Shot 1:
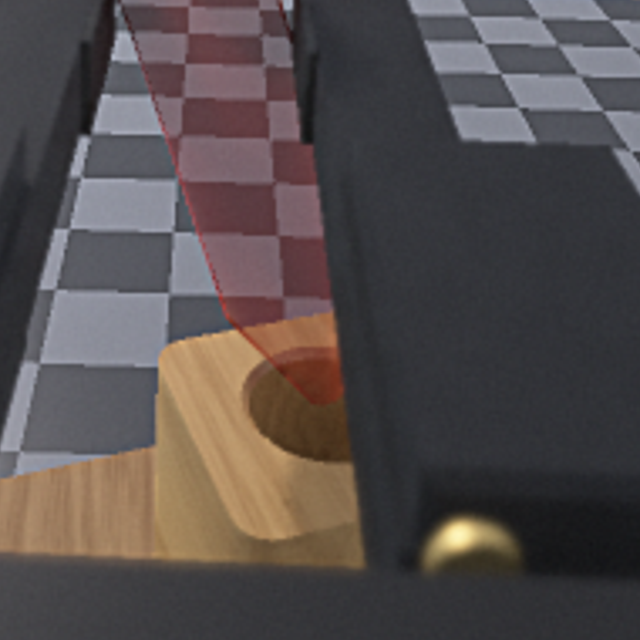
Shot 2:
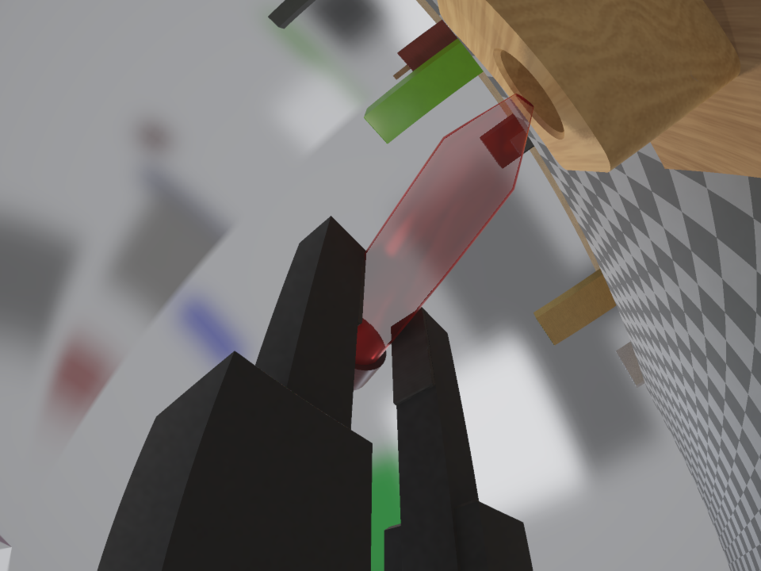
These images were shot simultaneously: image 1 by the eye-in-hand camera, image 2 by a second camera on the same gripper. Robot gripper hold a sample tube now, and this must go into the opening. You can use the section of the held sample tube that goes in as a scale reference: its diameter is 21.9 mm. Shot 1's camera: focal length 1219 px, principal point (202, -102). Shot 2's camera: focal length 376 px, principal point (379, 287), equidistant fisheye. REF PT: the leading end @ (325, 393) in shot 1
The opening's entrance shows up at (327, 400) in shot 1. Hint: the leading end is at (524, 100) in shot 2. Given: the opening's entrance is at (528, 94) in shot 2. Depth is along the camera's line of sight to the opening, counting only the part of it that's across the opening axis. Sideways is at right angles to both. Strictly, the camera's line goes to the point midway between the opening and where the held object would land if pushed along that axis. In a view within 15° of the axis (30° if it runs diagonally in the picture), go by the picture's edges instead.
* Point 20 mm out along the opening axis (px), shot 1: (335, 289)
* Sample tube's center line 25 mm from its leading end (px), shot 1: (282, 259)
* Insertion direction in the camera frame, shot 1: [-0.03, 0.96, 0.27]
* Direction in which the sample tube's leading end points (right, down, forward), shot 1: [0.28, 0.92, 0.28]
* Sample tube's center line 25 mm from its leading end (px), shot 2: (467, 179)
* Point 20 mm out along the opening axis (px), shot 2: (464, 139)
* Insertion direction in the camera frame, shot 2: [0.76, -0.54, -0.37]
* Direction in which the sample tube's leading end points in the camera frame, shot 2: [0.52, -0.72, -0.46]
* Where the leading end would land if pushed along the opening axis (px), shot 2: (530, 96)
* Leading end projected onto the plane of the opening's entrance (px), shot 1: (324, 403)
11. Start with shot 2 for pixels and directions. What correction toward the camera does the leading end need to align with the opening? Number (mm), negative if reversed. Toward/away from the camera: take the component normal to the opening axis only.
-0.4
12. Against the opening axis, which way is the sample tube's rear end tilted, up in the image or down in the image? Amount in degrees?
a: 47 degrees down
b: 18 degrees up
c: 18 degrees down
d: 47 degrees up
c
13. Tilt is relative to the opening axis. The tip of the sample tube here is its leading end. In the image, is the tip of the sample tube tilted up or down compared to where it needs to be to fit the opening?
up
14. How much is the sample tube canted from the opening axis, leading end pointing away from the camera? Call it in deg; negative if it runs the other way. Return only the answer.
-4
